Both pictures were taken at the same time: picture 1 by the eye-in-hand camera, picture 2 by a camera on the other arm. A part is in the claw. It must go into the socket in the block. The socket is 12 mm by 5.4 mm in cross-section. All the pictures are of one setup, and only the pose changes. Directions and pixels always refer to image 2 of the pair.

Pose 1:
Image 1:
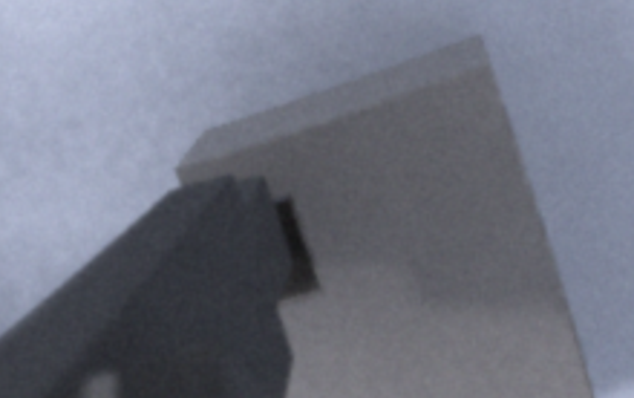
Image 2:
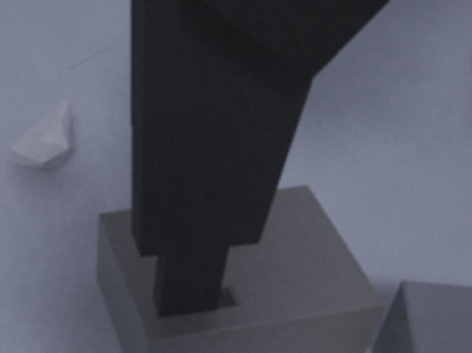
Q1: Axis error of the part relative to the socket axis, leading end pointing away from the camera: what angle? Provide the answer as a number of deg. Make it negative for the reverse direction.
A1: 0
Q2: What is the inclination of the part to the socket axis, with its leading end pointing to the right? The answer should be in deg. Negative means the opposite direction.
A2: 0
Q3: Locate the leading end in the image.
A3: (184, 306)
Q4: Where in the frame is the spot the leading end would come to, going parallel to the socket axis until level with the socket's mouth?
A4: (184, 306)

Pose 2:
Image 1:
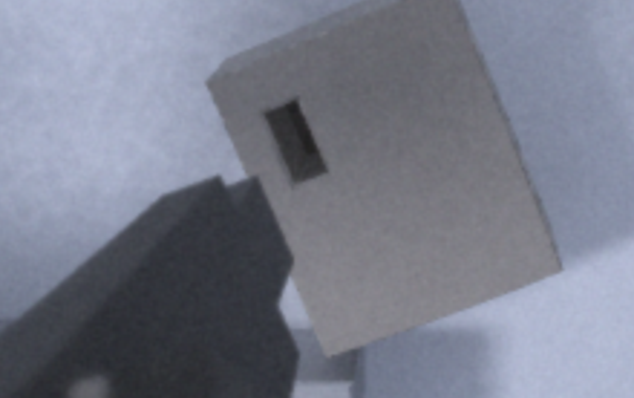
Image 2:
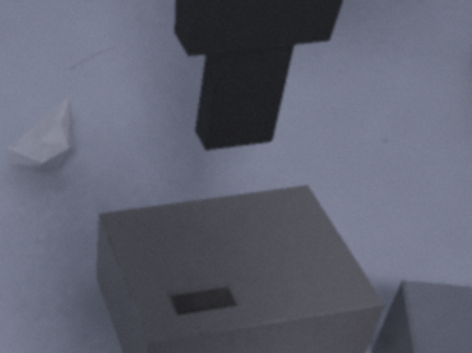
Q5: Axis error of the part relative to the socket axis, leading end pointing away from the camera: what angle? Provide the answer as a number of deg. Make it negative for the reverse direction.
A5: 0
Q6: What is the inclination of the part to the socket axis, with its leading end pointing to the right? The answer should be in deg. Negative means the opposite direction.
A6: 0
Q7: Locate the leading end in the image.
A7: (233, 138)
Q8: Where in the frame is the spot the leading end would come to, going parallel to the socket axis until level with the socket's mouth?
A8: (203, 298)
